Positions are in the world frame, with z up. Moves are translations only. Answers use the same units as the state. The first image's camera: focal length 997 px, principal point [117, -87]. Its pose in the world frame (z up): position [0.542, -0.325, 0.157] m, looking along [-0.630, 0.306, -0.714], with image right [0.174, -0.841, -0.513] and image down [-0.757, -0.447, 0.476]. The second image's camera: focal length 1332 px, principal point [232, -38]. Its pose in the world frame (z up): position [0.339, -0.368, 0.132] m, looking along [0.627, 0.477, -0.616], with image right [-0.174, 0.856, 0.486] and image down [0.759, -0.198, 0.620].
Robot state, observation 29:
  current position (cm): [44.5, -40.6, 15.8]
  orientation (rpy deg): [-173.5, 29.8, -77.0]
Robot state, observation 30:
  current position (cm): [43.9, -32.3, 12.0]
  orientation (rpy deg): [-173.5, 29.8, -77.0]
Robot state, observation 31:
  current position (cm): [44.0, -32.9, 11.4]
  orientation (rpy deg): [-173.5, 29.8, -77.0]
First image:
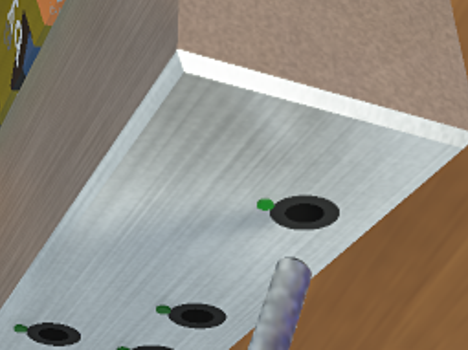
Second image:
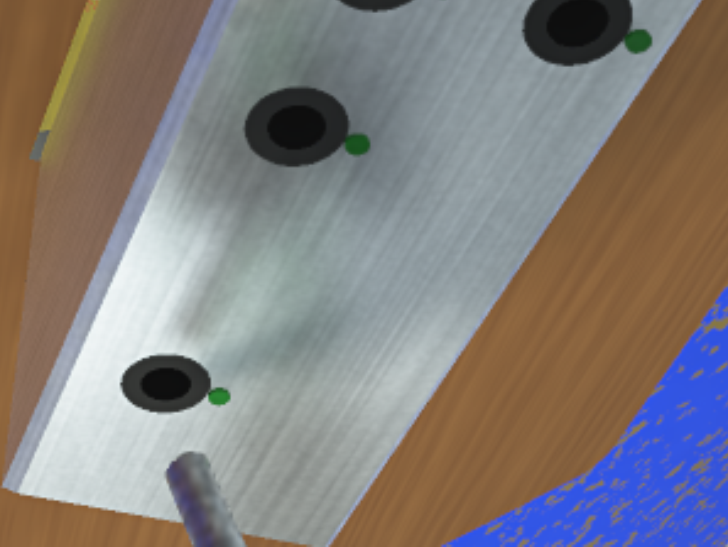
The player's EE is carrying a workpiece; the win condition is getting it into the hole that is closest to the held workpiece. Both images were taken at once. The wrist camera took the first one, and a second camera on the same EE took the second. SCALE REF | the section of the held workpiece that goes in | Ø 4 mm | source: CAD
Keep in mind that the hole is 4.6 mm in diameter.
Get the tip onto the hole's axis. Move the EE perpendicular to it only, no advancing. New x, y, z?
[43.9, -33.1, 11.3]

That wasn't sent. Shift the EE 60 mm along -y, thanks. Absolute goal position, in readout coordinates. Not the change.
[44.0, -38.9, 11.4]
